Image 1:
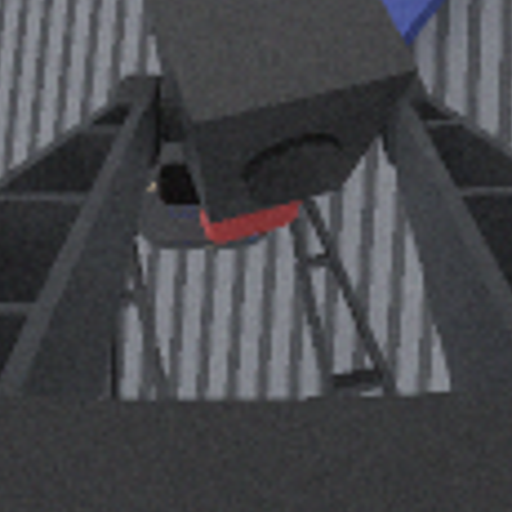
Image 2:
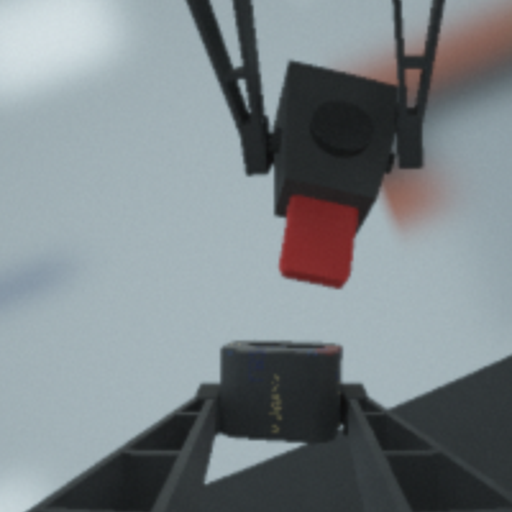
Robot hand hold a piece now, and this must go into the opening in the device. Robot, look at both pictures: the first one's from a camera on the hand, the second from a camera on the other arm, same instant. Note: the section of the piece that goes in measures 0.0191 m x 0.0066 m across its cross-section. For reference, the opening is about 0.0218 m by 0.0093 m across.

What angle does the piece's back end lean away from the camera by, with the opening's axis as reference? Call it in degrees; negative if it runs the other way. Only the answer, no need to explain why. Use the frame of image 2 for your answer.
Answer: 25
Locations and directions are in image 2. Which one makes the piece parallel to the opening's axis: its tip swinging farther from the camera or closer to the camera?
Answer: farther
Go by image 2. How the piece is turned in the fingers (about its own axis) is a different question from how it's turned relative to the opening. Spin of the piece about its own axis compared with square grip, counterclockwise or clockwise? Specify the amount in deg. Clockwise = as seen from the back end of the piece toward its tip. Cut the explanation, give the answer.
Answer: counterclockwise, 19°
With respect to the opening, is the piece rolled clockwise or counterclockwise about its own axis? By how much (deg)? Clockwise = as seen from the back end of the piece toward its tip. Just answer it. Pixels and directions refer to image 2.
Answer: counterclockwise, 16°
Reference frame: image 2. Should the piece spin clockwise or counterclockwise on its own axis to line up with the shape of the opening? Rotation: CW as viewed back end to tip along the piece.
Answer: clockwise
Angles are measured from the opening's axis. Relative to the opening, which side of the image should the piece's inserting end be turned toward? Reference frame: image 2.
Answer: Right
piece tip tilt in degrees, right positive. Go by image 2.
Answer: -7
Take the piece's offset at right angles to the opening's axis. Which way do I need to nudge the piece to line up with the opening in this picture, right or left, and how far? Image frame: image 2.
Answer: Left, 6.9 mm
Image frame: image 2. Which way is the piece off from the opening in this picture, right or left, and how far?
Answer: Right, 6.9 mm
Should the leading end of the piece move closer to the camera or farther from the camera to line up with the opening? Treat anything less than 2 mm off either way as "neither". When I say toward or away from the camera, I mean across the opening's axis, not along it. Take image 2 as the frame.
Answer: farther
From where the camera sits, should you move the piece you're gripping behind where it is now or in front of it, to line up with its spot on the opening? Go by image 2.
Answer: Behind
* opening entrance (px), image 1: [207, 183]
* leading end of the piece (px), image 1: [248, 222]
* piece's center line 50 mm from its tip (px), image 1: [269, 69]
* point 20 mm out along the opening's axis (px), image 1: [206, 173]
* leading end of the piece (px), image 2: [313, 279]
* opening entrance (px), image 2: [286, 345]
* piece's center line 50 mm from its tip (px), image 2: [334, 132]
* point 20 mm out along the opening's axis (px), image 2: [287, 275]
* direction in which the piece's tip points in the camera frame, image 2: [-0.15, 0.94, -0.30]
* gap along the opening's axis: 18.9 mm
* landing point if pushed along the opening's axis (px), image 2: [311, 350]
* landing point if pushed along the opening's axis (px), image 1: [246, 228]
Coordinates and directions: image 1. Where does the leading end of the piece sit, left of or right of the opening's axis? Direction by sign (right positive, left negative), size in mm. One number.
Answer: 8.8
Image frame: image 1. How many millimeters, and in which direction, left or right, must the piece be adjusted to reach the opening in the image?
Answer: 8.8 mm, left
